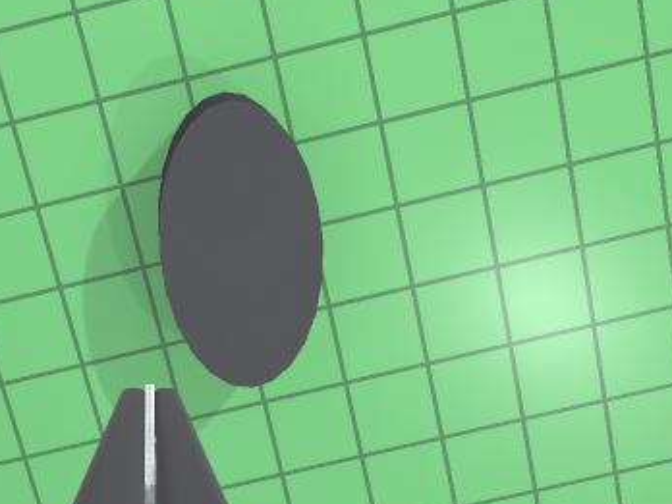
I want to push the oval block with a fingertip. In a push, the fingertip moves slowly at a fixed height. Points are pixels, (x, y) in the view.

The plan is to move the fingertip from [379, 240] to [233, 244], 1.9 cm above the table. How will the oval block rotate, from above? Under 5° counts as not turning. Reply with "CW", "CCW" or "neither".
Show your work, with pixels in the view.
In the view, it goes mostly left.
The center of mass is at [237, 239]. Projected to the push's height, it's at [239, 243].
The push's line passes through the center of mass.
Pushing left, through the center of mass, slides it with almost no turn.
Answer: neither
